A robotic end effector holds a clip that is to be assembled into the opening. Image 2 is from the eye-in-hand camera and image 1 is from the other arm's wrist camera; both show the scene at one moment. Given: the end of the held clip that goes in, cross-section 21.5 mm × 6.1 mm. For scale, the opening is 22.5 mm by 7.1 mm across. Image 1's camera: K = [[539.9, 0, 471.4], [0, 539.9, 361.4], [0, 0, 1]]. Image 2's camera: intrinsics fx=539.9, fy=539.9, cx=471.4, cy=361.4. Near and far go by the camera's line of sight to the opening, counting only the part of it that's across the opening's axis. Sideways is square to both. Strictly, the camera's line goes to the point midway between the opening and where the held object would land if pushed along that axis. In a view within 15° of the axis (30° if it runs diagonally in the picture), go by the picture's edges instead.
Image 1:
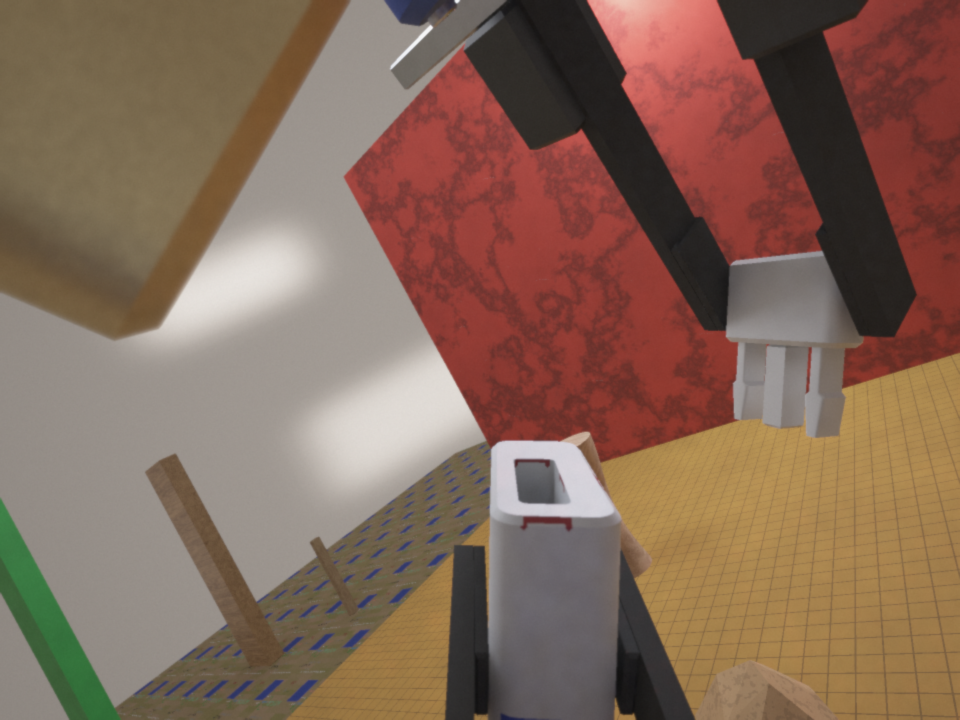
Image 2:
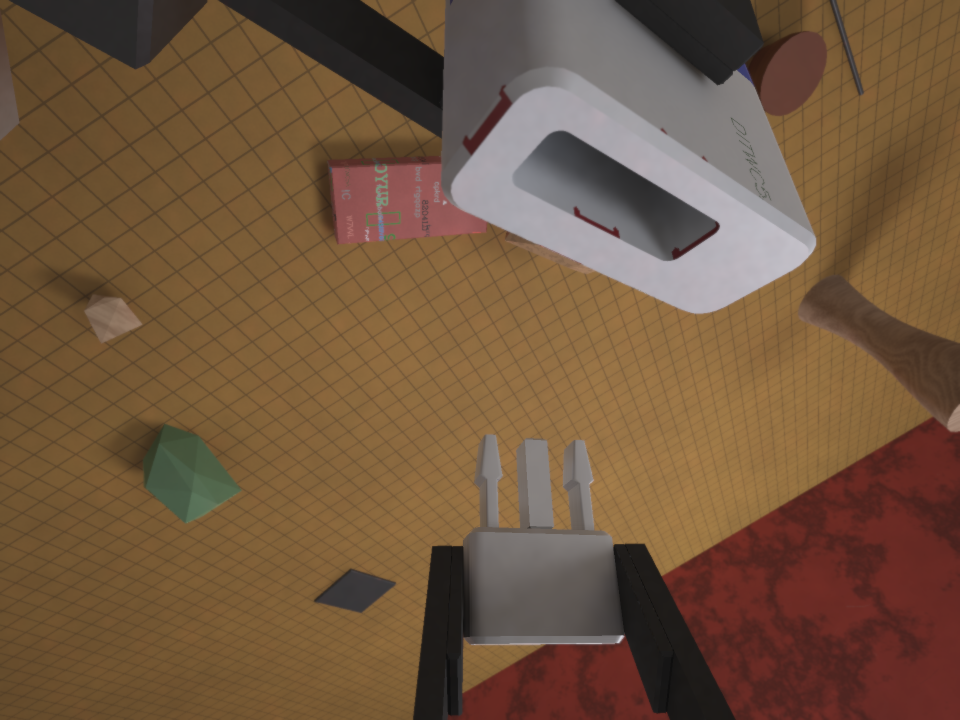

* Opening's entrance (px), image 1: [538, 478]
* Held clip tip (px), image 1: [782, 426]
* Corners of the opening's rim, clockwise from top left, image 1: [513, 458], [554, 458], [572, 504], [518, 503]
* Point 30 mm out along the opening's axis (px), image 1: [542, 280]
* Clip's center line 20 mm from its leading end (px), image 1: [788, 327]
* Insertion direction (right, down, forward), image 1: [-0.01, 1.00, 0.09]
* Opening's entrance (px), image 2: [621, 205]
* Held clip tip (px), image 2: [531, 442]
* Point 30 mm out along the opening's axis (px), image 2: [682, 521]
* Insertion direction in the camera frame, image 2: [-0.01, -0.88, 0.48]
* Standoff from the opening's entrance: 3 mm
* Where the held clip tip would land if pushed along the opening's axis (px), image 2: [530, 429]
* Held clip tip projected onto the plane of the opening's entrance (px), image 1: [781, 439]
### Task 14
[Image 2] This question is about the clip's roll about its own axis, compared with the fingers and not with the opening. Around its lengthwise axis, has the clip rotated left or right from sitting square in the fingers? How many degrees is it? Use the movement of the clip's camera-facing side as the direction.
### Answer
11° right
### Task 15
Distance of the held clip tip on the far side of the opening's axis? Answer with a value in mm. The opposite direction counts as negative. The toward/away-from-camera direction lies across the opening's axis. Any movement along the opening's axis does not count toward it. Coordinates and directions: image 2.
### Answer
57
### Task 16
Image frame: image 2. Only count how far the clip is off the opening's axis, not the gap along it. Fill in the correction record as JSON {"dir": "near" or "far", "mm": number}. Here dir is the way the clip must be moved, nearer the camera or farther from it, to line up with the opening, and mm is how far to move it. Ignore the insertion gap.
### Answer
{"dir": "near", "mm": 57}
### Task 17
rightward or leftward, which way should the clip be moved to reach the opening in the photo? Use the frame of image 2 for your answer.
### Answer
rightward
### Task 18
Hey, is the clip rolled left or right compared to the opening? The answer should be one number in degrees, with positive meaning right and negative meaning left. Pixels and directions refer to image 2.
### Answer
-22
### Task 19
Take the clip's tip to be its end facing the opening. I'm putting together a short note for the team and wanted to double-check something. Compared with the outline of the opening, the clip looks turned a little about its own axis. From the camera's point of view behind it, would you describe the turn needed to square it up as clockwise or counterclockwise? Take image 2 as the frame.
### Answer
Clockwise
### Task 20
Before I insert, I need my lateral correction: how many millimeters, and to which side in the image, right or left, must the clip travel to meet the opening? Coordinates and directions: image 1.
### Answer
39 mm, left
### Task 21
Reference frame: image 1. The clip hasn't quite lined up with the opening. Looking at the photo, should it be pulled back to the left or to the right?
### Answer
It should be pulled back to the left.
